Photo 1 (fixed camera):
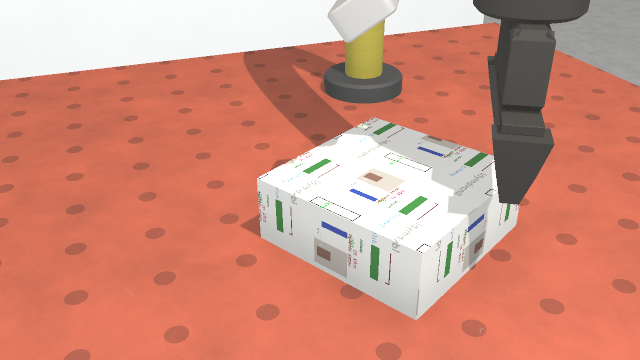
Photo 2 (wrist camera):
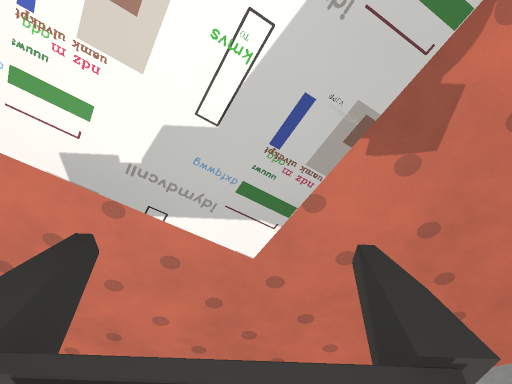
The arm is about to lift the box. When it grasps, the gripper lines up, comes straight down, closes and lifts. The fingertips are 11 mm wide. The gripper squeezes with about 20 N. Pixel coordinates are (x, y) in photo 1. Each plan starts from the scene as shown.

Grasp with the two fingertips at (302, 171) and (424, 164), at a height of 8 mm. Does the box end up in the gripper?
No

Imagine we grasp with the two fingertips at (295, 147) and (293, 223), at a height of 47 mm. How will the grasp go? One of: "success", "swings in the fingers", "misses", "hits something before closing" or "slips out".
slips out
